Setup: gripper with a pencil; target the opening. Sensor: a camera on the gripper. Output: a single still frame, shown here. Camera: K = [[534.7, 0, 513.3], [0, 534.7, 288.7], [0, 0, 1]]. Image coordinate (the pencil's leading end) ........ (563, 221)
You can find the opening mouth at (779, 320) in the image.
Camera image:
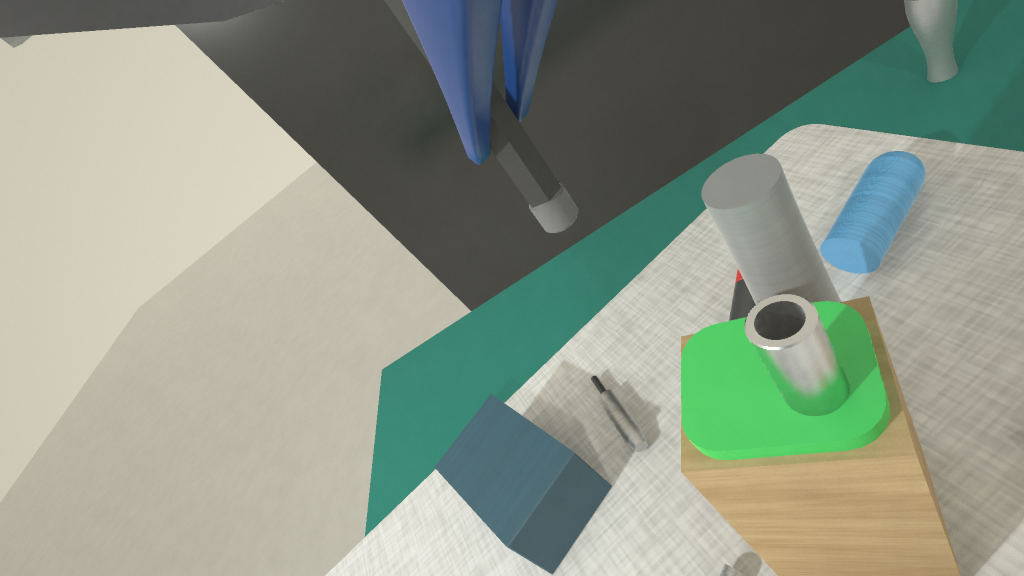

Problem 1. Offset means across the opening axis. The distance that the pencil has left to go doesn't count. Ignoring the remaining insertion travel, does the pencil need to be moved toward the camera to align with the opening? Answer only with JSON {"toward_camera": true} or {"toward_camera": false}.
{"toward_camera": true}
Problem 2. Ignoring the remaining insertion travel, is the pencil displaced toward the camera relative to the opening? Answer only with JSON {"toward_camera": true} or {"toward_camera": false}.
{"toward_camera": false}
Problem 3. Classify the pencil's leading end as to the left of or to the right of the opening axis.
left
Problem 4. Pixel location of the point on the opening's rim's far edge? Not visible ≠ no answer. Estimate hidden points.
(766, 305)
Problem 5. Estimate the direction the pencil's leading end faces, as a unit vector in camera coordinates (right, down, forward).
[0.54, 0.65, 0.53]
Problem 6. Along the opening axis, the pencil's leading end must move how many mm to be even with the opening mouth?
32.1 mm
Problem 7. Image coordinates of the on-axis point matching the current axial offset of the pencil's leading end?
(727, 219)
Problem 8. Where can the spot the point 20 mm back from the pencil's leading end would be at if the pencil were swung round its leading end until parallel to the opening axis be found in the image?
(517, 162)
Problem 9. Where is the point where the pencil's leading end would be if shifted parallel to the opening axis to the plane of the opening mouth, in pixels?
(622, 299)
